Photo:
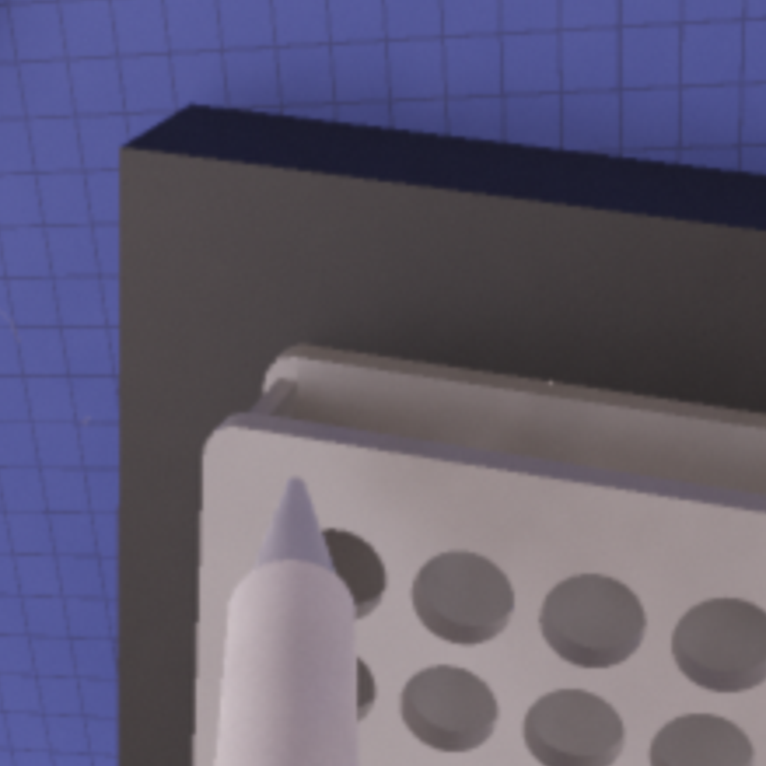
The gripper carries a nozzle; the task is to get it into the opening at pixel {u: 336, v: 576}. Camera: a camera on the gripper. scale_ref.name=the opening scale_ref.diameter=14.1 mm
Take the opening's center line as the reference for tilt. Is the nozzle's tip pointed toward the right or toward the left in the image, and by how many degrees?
Toward the left, 15°
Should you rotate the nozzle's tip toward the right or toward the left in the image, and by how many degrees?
Toward the right, 15°
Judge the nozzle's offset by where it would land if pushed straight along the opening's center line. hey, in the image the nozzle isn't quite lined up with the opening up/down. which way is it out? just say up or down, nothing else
up
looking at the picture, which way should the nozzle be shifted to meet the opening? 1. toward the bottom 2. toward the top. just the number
1
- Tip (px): [296, 485]
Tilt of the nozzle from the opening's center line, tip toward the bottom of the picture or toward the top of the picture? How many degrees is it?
Up, 5°
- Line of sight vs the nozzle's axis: 29°
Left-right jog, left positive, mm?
-2.7 mm
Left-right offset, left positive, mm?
2.7 mm
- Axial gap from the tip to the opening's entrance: 11.1 mm
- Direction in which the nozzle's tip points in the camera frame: [0.02, -0.59, 0.81]
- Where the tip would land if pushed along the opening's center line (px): [318, 453]
